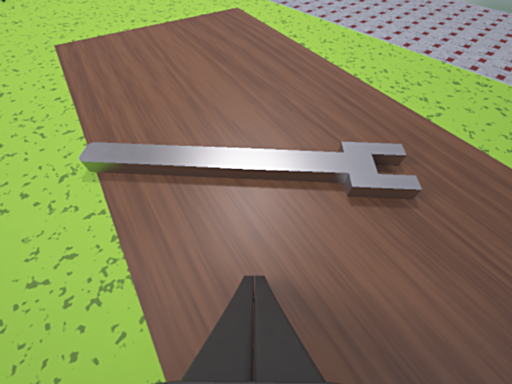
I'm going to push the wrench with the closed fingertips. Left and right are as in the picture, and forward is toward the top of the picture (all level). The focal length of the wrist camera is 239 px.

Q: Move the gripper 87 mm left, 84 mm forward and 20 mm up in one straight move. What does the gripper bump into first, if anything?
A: Nothing

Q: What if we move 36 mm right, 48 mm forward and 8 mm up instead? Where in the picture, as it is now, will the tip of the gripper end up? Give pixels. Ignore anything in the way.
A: (316, 190)
